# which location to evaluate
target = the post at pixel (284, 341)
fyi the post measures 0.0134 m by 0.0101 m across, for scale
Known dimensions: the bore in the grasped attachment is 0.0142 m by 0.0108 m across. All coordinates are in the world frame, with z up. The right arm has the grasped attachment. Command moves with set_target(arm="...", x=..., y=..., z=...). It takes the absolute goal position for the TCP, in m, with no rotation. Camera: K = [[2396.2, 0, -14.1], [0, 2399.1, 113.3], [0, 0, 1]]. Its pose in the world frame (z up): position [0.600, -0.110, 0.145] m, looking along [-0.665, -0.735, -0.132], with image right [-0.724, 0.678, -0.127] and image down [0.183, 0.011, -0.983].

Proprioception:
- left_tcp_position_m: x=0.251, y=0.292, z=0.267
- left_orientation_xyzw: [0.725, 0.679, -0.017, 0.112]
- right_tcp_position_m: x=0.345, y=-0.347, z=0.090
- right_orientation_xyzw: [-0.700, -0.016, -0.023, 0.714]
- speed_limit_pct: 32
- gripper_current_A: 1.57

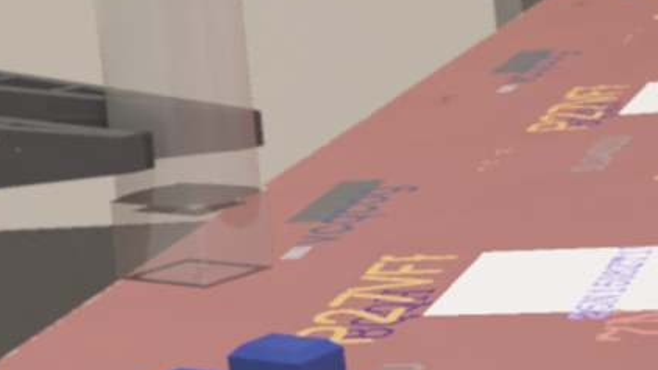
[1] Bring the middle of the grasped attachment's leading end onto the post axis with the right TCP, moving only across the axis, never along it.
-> set_target(arm="right", x=0.346, y=-0.330, z=0.090)
